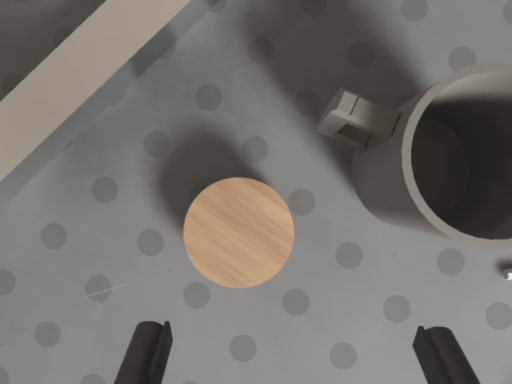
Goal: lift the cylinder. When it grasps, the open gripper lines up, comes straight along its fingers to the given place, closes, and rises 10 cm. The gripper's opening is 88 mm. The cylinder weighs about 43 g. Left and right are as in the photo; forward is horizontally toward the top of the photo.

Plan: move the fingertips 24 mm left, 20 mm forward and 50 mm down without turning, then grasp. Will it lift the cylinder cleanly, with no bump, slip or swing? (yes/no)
no
